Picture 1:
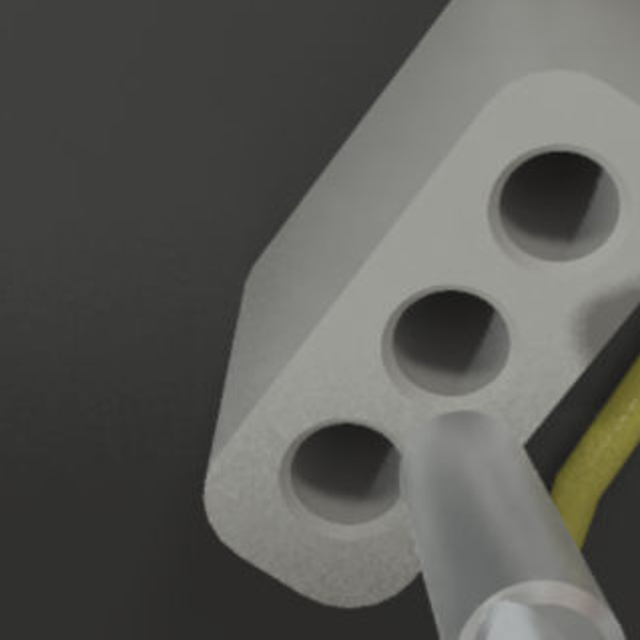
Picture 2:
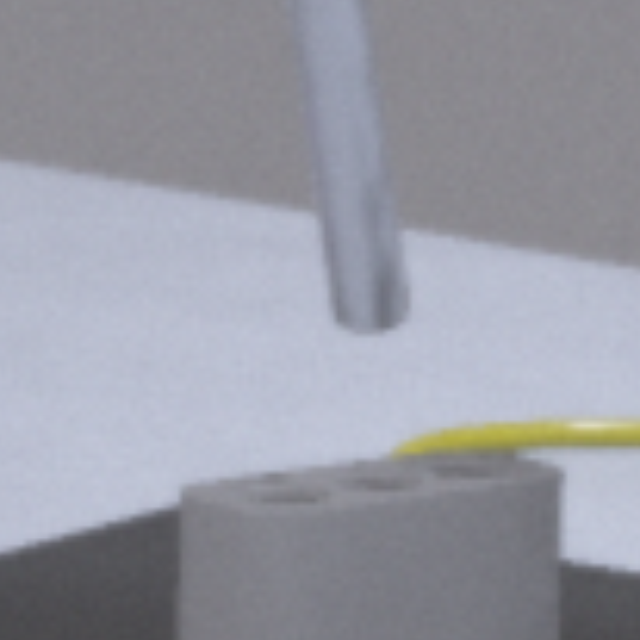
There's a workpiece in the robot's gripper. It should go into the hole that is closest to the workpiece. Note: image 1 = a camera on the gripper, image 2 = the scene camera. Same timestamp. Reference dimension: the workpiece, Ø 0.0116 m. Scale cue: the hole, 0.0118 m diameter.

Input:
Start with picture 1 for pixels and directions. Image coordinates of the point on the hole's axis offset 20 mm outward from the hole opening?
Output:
(451, 449)

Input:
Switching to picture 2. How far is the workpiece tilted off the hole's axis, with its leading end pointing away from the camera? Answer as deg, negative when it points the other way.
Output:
15

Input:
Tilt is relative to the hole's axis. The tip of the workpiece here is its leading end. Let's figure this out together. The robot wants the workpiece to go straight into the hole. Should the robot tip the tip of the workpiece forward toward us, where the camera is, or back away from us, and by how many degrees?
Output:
Forward toward us, 15 degrees.

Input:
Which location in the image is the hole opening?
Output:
(375, 480)

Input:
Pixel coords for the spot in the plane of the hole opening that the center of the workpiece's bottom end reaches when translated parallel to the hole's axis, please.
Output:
(368, 479)

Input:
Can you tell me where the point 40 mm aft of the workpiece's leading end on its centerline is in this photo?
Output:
(337, 63)

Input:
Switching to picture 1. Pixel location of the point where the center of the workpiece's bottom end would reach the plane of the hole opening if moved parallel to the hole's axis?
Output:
(461, 348)

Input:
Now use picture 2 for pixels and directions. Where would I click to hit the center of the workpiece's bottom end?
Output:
(372, 319)

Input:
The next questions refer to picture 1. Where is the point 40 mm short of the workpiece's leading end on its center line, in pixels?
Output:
(516, 605)

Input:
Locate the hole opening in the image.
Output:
(451, 348)

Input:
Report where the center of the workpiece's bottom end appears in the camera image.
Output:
(462, 472)

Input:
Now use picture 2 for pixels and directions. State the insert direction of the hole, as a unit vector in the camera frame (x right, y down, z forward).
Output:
[-0.08, 0.96, 0.28]

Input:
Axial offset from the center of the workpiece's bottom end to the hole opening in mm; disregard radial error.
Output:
24.1 mm

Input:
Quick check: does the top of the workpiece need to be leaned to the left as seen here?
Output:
No.

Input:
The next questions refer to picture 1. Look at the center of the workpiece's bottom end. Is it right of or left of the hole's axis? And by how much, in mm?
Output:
Right, 1.0 mm

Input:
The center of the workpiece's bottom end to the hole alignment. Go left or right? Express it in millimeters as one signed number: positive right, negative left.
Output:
-1.0
